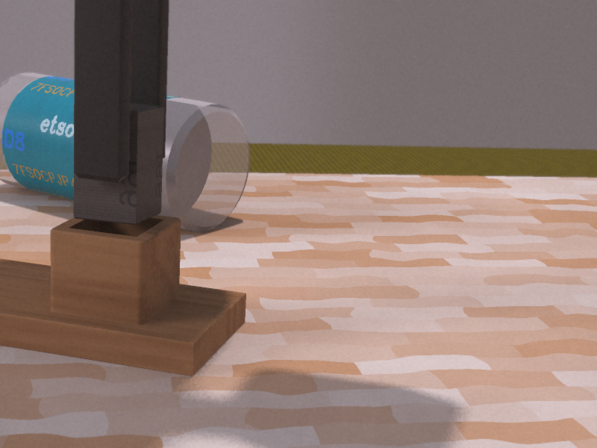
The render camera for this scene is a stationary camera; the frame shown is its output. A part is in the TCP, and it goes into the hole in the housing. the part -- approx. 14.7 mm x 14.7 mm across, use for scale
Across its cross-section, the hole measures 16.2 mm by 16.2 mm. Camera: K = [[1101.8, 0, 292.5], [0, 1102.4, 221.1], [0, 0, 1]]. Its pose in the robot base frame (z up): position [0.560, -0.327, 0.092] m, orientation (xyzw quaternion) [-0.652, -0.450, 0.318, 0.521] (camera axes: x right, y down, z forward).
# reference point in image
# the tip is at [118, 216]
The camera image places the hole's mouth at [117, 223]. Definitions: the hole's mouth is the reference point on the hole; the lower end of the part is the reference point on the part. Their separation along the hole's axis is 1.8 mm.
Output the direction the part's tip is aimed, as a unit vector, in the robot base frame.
[0.06, -0.02, -1.00]

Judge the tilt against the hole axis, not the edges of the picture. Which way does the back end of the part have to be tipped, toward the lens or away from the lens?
Toward the lens

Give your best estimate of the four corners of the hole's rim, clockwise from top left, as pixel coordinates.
[68, 227], [99, 211], [164, 219], [136, 236]

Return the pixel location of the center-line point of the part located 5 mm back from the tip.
[118, 194]

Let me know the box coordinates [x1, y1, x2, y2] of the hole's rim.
[68, 211, 164, 236]

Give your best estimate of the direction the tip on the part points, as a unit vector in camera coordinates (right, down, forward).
[-0.05, 0.98, 0.20]

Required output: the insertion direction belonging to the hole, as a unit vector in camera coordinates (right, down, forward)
[-0.05, 0.97, 0.26]

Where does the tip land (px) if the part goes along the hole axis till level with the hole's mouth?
[118, 223]

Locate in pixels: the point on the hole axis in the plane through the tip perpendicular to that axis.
[117, 216]
